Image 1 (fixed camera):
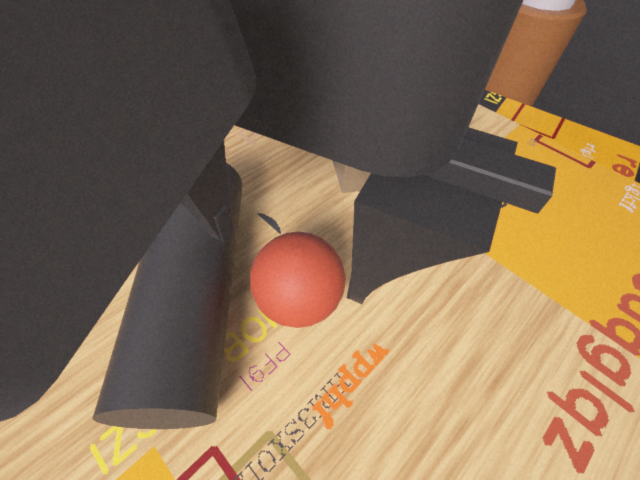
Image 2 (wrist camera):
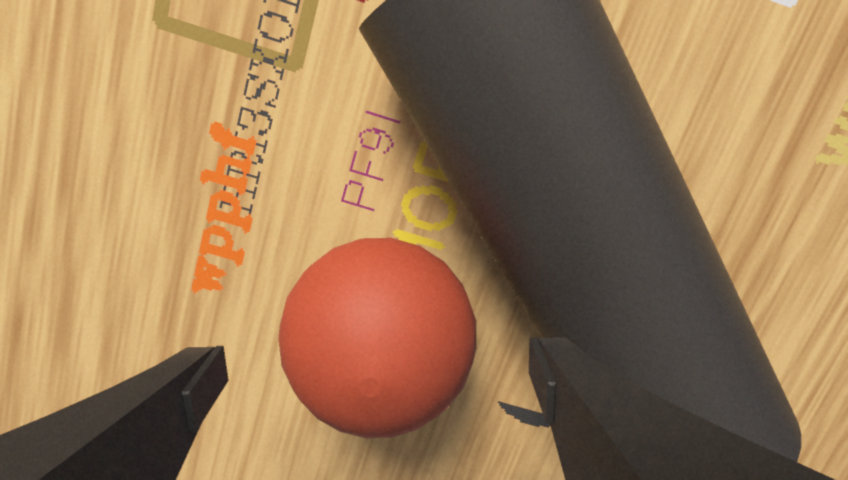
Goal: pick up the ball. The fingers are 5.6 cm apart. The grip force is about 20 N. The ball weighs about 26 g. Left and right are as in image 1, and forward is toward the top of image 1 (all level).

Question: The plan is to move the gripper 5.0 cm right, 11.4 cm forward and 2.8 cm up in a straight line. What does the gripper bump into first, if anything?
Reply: Nothing
